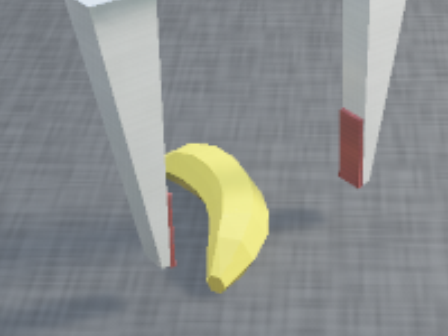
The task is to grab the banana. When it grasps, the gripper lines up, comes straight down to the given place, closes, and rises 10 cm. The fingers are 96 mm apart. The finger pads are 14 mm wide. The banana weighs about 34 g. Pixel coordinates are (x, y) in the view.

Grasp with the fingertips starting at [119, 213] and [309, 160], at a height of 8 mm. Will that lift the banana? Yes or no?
Yes
